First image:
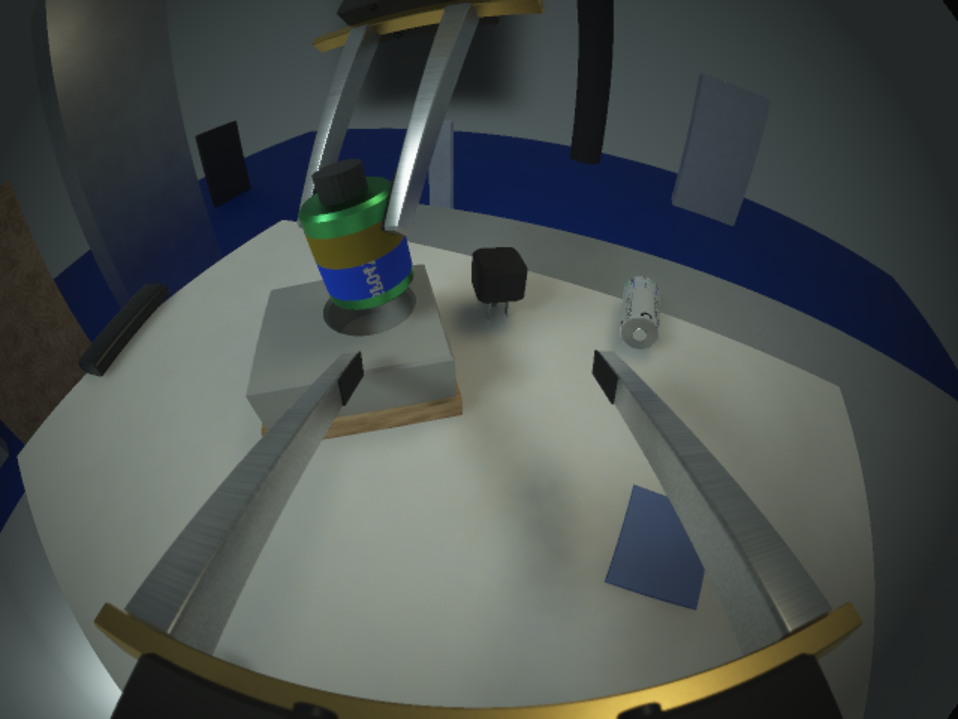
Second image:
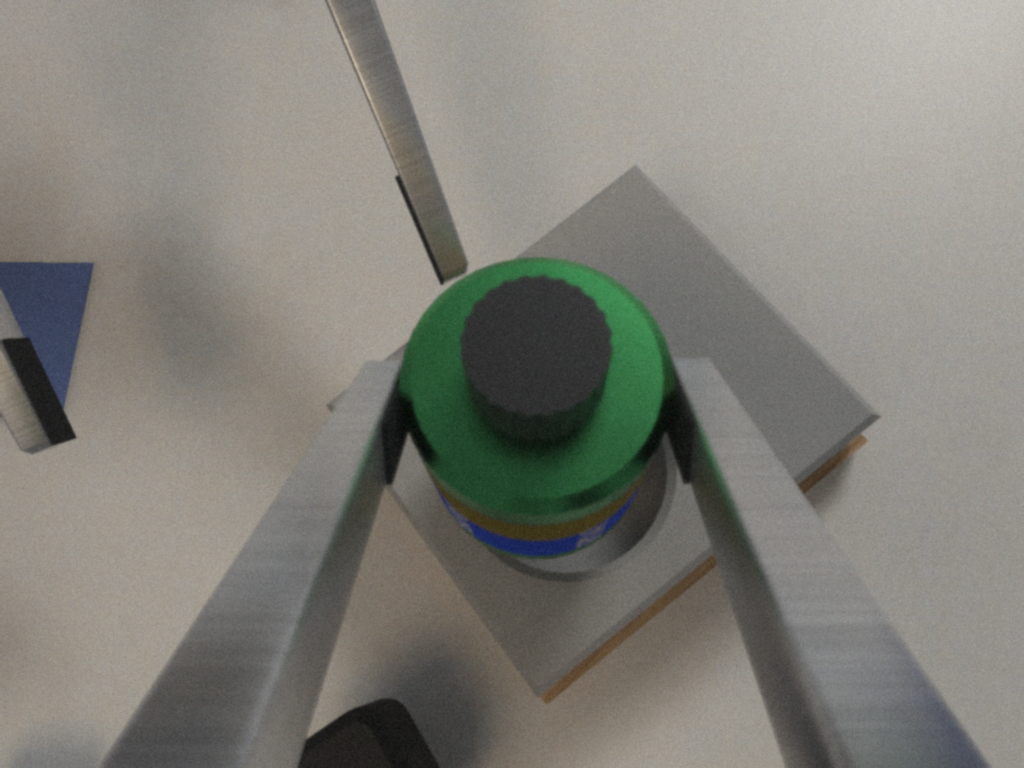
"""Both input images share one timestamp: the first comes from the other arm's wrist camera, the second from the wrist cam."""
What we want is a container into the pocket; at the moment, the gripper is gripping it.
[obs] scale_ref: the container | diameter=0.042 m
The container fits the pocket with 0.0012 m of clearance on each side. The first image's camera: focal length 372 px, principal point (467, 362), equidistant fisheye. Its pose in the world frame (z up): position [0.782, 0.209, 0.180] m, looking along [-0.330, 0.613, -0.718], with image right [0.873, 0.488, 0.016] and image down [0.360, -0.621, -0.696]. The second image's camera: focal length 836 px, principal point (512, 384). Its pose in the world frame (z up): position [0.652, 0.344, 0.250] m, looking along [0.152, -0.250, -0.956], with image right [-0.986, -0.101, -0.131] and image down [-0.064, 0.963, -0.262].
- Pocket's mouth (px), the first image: (368, 304)
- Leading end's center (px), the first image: (372, 284)
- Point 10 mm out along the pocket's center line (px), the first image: (366, 288)
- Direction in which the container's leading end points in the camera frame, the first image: [0.11, 0.67, 0.74]
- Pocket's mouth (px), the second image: (564, 468)
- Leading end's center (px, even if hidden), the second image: (536, 457)
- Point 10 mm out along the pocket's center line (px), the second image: (561, 460)
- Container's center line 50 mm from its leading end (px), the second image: (536, 368)
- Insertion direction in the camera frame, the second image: [0.13, 0.26, 0.96]
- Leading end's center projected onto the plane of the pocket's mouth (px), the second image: (543, 468)
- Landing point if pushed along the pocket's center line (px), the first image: (376, 306)
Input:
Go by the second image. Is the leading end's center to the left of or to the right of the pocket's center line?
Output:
Left
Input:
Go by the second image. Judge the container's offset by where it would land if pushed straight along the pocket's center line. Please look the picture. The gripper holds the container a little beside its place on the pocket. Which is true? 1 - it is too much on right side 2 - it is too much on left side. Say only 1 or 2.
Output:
2
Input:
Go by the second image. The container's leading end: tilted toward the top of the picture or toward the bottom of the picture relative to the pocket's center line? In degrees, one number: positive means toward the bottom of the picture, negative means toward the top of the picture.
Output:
5
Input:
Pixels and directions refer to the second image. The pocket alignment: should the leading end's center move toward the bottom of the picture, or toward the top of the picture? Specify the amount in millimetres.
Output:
Down, 0.3 mm
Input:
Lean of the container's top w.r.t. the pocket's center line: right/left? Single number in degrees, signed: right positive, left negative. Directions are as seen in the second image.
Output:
6
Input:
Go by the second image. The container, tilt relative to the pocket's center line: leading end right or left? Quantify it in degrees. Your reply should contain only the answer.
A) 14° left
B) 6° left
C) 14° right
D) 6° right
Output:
B
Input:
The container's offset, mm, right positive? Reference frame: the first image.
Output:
3.4 mm
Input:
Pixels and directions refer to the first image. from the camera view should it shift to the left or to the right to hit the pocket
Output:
to the left
